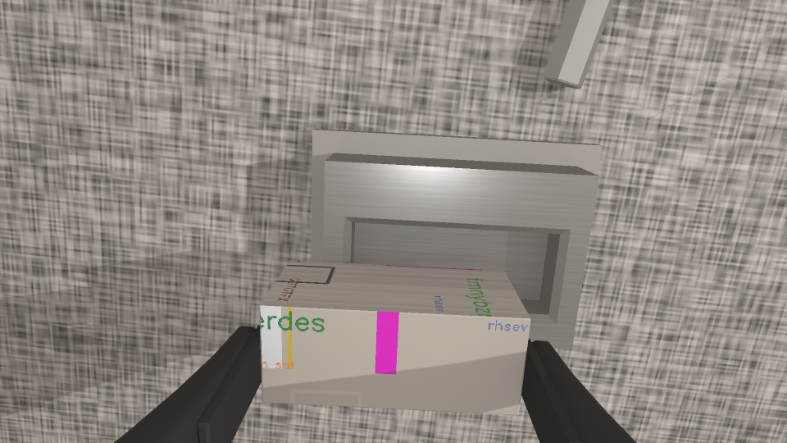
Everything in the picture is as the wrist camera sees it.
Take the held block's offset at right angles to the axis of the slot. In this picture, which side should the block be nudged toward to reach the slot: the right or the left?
It should be nudged toward the right.

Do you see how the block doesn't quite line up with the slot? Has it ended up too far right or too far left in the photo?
It's ended up too far left.

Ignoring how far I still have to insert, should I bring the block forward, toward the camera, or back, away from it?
I should bring it forward.

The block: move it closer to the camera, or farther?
Closer
